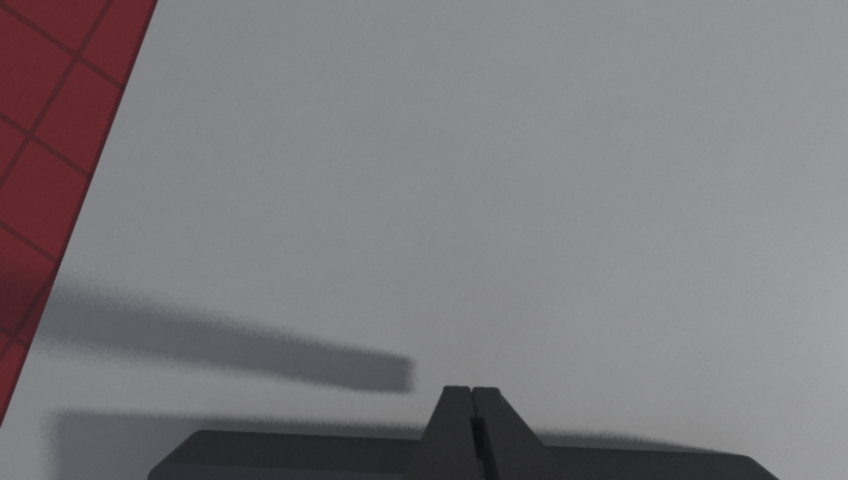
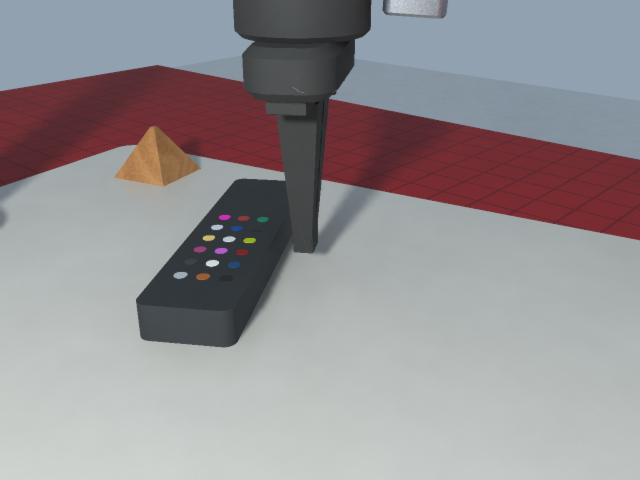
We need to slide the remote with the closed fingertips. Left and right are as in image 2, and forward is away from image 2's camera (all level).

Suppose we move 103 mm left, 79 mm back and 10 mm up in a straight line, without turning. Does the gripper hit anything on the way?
Yes.
